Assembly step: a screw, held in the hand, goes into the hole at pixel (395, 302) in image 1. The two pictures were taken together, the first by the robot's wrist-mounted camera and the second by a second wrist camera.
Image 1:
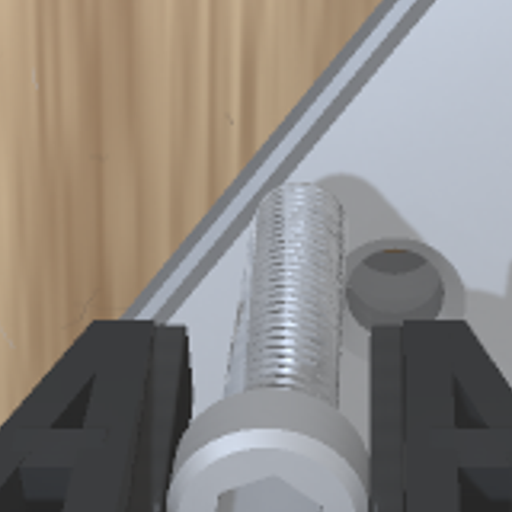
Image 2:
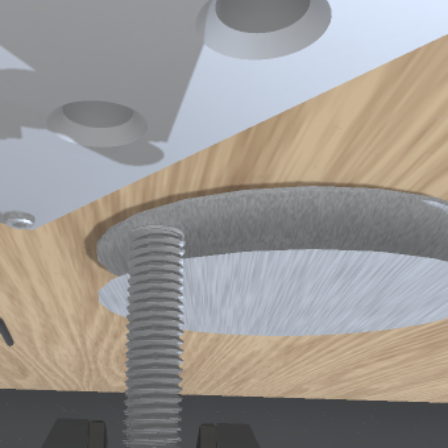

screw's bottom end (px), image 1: [300, 223]
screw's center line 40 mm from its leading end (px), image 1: [270, 496]
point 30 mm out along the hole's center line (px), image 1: [397, 475]
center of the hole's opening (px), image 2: [97, 125]
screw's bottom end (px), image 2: [157, 233]
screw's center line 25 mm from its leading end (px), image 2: [152, 412]
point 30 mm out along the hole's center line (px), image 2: [86, 358]
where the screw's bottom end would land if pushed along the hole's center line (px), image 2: [158, 164]
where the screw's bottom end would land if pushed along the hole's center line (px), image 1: [305, 178]
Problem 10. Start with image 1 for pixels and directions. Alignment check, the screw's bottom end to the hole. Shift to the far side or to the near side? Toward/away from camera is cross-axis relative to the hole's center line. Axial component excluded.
far side
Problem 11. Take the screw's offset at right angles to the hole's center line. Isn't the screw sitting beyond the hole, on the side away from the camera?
No
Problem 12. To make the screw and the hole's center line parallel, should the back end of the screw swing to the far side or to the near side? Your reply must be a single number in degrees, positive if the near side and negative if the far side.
2
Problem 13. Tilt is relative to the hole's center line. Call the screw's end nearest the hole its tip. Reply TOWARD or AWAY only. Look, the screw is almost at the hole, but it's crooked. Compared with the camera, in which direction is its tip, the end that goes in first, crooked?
TOWARD
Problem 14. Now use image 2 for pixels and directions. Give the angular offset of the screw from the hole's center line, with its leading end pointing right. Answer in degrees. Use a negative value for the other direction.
0
